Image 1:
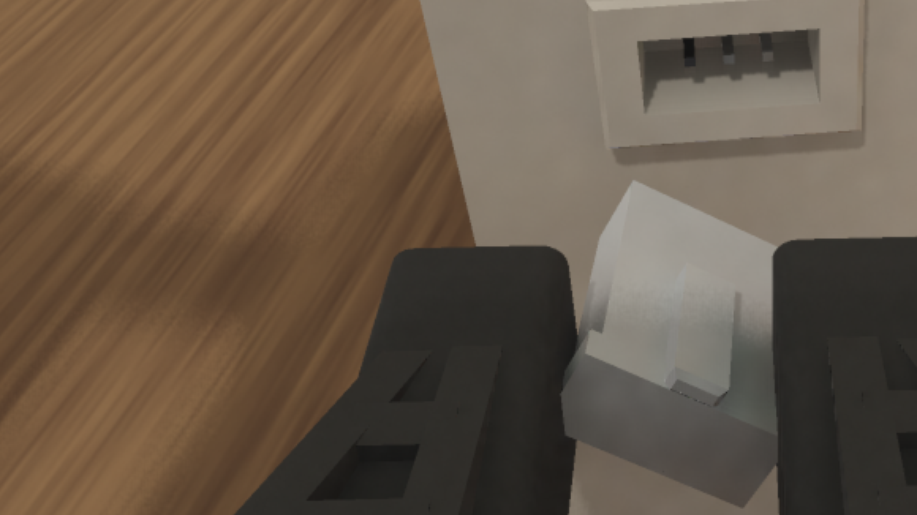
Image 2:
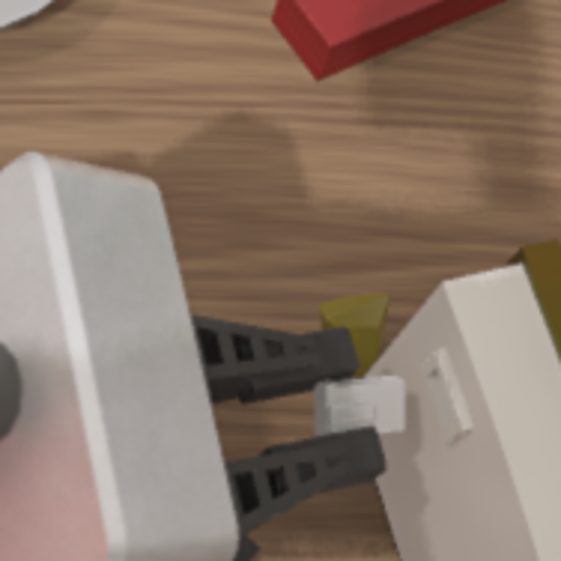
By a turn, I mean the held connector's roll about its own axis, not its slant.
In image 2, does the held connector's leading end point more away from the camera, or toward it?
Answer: Away

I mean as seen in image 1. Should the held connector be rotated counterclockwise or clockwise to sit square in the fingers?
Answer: Counterclockwise

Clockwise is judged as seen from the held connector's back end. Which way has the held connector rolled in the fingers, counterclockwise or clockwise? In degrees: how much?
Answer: Clockwise, 29 degrees

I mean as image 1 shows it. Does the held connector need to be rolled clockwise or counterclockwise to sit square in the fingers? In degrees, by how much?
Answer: Counterclockwise, 29 degrees

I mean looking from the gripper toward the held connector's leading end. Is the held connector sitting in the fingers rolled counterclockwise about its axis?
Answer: No
